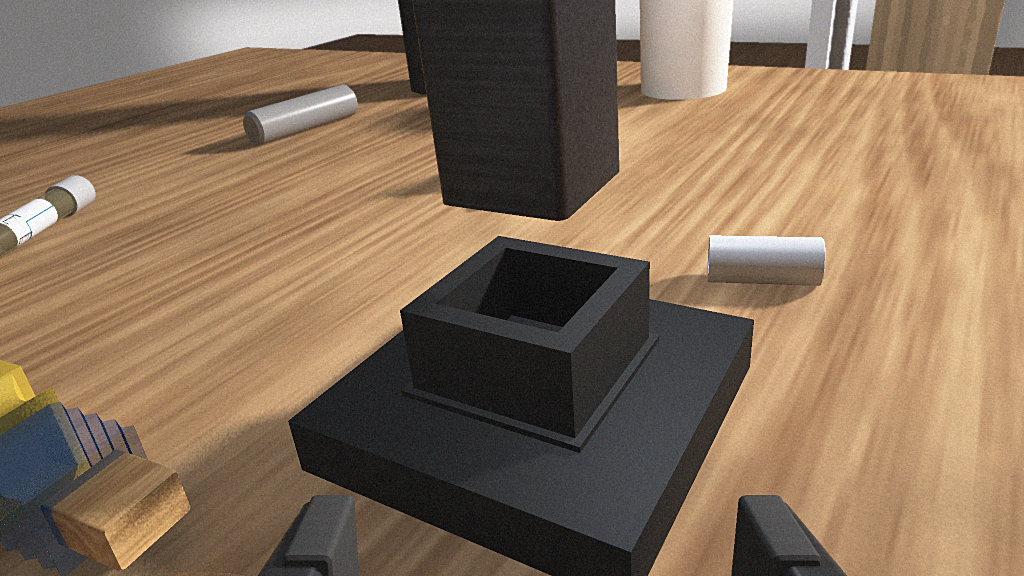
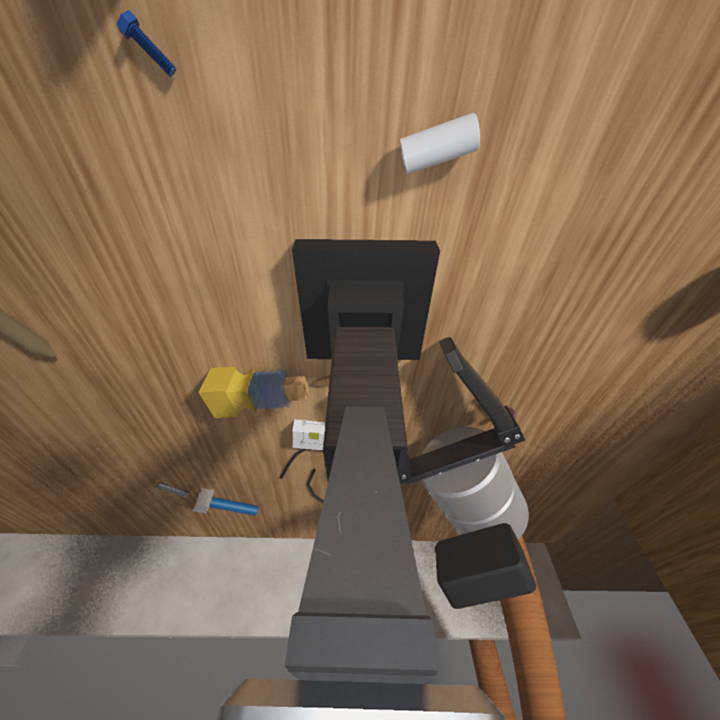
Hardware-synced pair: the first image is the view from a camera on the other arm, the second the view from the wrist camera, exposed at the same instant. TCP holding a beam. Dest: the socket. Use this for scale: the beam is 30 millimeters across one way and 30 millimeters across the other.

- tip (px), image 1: (533, 186)
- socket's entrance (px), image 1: (528, 285)
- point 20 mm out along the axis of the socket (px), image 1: (522, 203)
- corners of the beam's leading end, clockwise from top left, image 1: (439, 204), (508, 157), (622, 169), (564, 222)
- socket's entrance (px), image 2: (365, 334)
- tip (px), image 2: (364, 349)
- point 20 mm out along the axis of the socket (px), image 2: (365, 356)
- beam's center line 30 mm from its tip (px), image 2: (364, 392)
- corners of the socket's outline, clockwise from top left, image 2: (338, 312), (392, 312), (388, 353), (340, 353)
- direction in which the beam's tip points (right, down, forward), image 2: [0.01, -0.69, 0.72]
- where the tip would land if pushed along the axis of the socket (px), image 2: (363, 325)
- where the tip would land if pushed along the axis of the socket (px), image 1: (539, 272)
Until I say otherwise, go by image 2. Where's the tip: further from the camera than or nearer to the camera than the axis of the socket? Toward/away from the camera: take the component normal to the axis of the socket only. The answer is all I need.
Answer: nearer
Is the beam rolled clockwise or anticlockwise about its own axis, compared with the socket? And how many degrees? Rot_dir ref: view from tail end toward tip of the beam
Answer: anticlockwise, 0.8°
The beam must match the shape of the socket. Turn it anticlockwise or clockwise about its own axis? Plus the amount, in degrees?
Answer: clockwise, 0.8°
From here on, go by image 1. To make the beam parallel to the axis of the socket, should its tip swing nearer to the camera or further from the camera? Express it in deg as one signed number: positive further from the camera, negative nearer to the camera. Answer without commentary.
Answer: -0.9
